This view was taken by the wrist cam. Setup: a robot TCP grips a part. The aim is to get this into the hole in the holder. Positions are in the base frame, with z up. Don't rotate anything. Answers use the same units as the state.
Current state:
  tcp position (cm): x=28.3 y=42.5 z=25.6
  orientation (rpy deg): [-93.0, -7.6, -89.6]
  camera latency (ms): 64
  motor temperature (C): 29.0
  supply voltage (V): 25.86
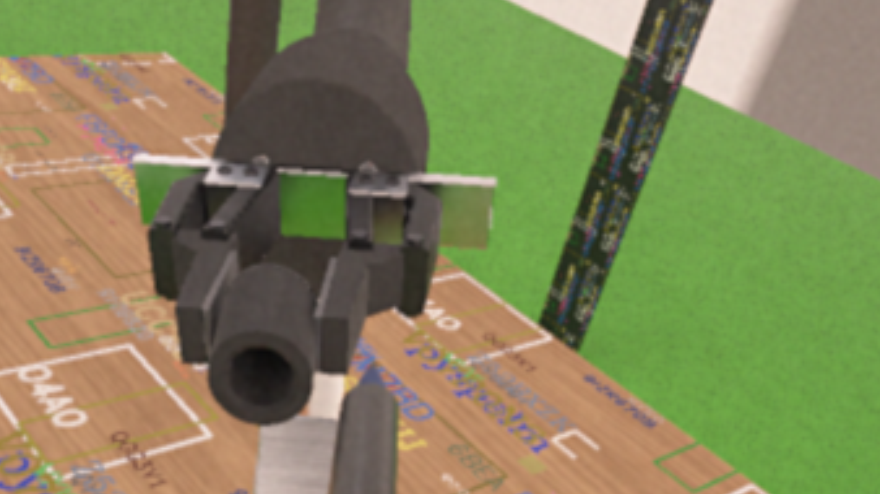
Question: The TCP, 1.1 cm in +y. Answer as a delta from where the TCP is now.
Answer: x=0.0 y=1.1 z=0.0
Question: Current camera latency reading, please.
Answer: 64 ms
